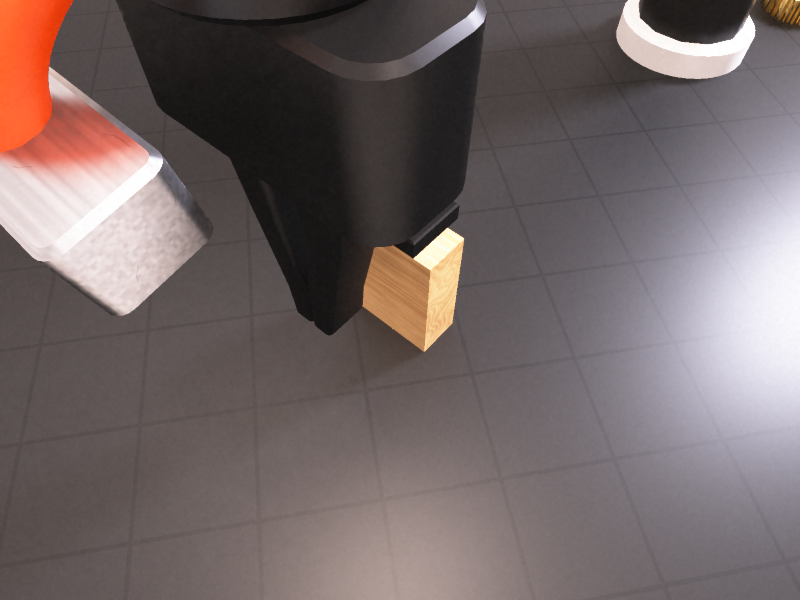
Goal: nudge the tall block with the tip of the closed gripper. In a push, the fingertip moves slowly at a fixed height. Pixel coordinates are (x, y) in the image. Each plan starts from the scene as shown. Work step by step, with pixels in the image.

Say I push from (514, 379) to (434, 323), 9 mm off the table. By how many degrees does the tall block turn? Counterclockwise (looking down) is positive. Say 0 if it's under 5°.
Center of mass: (404, 273)
The line of the push goes through the center of mass.
That leaves almost no lever to turn it.
Answer: 0

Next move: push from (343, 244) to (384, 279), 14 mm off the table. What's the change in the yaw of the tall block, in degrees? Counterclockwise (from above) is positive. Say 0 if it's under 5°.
Center of mass: (404, 273)
The line of the push goes through the center of mass.
That leaves almost no lever to turn it.
Answer: 0

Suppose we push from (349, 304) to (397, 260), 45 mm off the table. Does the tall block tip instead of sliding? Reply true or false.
Center of mass: (404, 273)
The push is 45 mm up, and the edge of the base is 11 mm past the center of mass.
Tipping takes table friction over about 0.2, and most tables have more.
Answer: true

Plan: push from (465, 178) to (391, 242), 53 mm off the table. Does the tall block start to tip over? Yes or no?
Center of mass: (404, 273)
The push is 53 mm up, and the edge of the base is 11 mm past the center of mass.
Tipping takes table friction over about 0.2, and most tables have more.
Answer: Yes

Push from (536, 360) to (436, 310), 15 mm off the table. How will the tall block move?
Center of mass: (404, 273)
The line of the push goes through the center of mass.
That leaves almost no lever to turn it.
Answer: It slides along with almost no turn.

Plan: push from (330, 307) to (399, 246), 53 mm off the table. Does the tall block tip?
Center of mass: (404, 273)
The push is 53 mm up, and the edge of the base is 11 mm past the center of mass.
Tipping takes table friction over about 0.2, and most tables have more.
Answer: Yes
